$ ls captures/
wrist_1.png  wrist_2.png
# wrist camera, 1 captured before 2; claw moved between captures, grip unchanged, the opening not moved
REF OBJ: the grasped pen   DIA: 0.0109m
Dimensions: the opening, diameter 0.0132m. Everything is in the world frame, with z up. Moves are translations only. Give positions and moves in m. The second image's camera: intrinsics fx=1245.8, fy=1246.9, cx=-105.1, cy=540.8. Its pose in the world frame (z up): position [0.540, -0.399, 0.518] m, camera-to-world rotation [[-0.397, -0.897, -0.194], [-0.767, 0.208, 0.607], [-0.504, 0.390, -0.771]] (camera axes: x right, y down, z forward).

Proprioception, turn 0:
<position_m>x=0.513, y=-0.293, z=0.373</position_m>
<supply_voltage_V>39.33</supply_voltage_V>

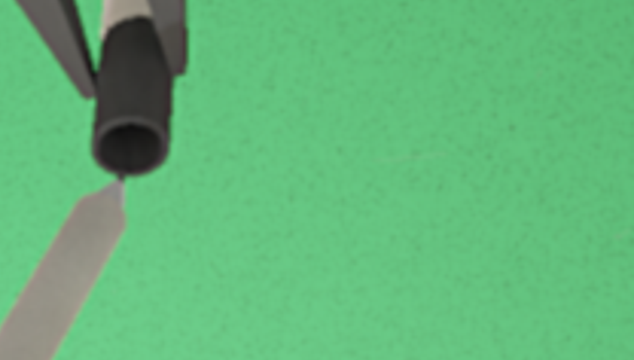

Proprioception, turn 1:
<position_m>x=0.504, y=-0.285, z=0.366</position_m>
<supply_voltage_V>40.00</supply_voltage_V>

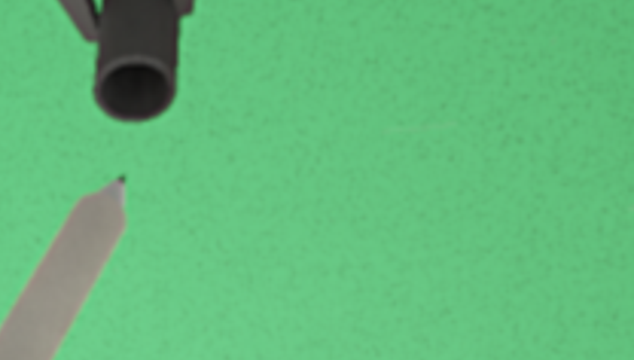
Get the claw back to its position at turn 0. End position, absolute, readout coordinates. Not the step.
x=0.513, y=-0.293, z=0.373
